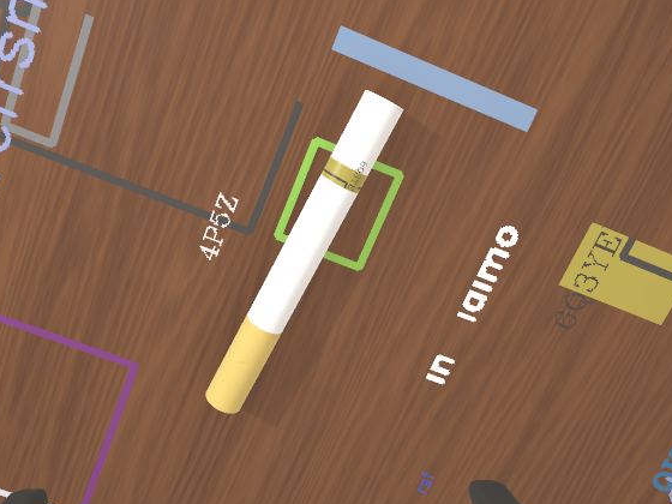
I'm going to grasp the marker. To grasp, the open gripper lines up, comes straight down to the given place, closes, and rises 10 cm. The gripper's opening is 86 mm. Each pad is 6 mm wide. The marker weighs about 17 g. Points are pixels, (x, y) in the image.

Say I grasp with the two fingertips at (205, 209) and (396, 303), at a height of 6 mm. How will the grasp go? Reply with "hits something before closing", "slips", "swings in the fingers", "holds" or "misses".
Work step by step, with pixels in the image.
Way in: clear.
The fingers overlap it by 10 mm from their tips.
Width at the pads: 15 mm
Once gripped, the pads press on it head-on.
Weight: about 17 g
Center of mass: (298, 260), 1 mm horizontally from the middle of where it's gripped
The pads can hold that.
Answer: holds
